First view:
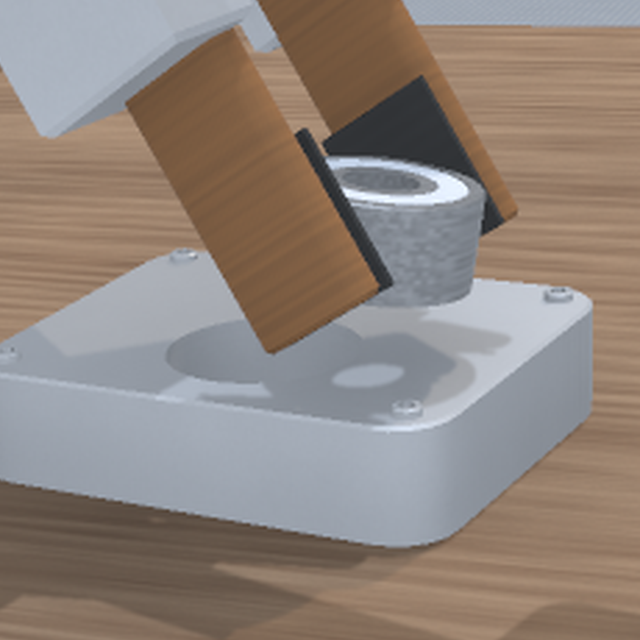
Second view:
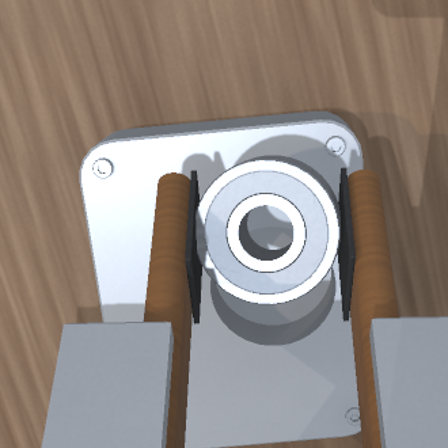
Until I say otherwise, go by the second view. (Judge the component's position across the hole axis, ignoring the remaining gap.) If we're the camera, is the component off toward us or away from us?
toward us
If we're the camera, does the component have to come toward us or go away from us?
away from us
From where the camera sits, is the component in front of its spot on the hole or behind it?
in front
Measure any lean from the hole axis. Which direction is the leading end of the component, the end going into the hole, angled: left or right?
right
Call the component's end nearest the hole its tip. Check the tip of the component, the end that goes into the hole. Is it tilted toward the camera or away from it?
Away from it
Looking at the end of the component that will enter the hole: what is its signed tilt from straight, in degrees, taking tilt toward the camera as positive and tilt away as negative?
-6.8°
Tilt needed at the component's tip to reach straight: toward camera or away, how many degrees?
Toward, 6.8°
